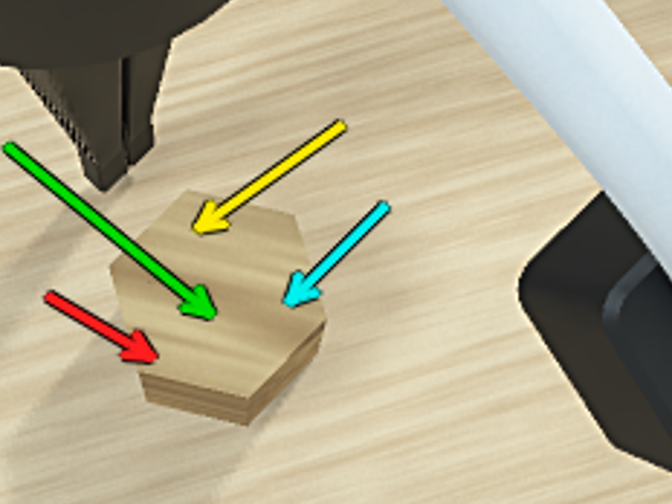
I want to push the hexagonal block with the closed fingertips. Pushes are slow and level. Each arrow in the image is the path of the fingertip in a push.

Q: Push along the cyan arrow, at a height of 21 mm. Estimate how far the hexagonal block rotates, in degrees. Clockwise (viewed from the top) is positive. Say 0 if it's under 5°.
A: 16
